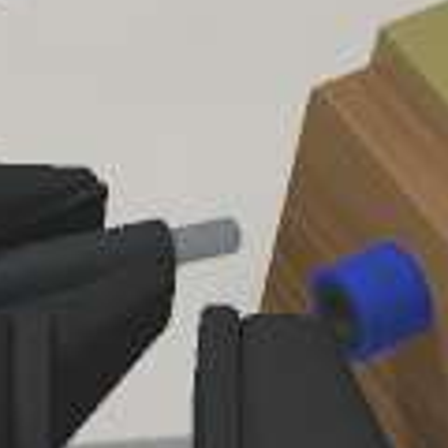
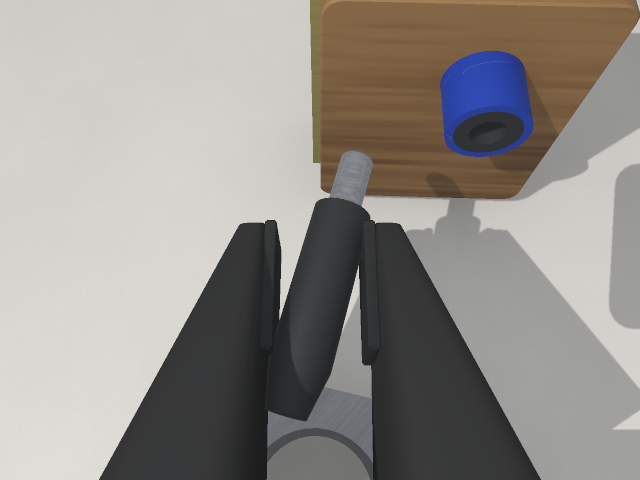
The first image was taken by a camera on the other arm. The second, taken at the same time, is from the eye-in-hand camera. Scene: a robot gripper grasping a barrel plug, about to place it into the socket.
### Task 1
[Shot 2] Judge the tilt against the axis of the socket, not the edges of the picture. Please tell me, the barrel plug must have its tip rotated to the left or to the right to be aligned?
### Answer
To the left.

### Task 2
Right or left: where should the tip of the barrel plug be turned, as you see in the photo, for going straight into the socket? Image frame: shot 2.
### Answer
left

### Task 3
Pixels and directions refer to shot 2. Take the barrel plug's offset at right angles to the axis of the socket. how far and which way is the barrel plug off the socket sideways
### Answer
21.6 mm left

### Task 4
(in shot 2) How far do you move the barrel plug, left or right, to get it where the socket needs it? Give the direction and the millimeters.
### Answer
21.6 mm right
